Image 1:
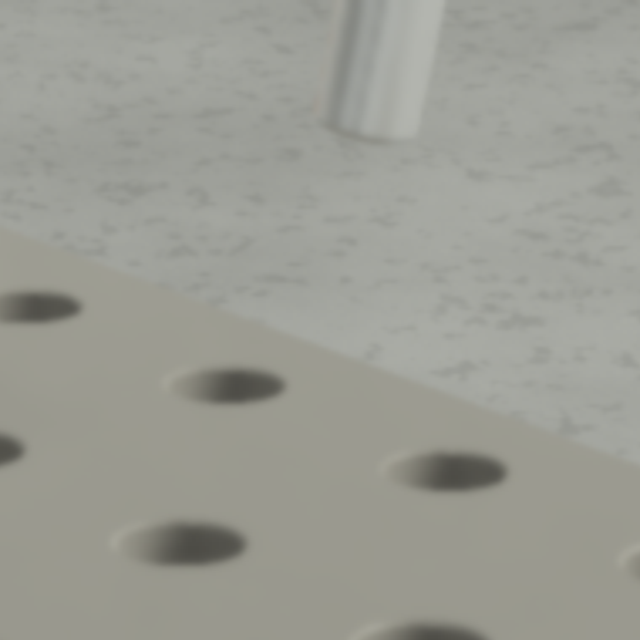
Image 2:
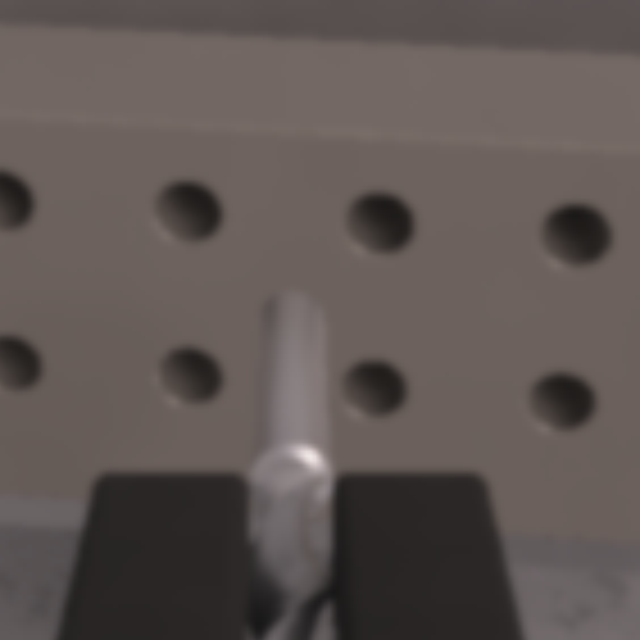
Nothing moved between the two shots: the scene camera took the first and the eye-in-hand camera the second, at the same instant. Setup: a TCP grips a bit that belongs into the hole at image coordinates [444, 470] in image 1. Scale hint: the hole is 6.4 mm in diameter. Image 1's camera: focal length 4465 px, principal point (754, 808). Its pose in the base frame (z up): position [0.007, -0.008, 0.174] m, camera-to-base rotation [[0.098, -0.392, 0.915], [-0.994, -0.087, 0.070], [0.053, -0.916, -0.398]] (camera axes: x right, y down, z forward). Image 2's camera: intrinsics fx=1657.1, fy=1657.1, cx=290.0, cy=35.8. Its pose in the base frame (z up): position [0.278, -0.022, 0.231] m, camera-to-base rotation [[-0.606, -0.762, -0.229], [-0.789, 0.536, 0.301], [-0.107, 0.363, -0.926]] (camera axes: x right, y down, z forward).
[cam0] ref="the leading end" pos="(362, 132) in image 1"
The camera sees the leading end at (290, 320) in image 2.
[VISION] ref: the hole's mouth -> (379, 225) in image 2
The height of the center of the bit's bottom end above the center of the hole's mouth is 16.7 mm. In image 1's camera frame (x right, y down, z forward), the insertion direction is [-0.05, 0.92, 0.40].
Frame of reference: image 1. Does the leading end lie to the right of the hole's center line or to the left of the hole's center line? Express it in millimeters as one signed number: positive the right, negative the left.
-4.6
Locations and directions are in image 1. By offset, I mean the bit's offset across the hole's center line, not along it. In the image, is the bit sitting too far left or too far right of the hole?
Left
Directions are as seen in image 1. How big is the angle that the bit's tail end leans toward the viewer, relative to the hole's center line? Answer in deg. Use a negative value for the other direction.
-2
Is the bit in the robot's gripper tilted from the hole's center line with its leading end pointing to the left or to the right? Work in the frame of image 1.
Left
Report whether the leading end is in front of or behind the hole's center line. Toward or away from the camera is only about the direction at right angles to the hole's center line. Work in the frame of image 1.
Behind
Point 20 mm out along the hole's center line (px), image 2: (364, 342)
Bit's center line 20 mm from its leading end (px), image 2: (290, 429)
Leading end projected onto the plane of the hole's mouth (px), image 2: (309, 225)
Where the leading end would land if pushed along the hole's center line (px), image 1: (357, 440)
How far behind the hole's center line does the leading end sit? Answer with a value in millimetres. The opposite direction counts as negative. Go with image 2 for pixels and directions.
1.2
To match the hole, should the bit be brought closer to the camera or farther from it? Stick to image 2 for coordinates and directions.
Closer
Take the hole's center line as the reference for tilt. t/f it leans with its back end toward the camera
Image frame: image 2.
true
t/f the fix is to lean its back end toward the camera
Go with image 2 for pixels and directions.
false
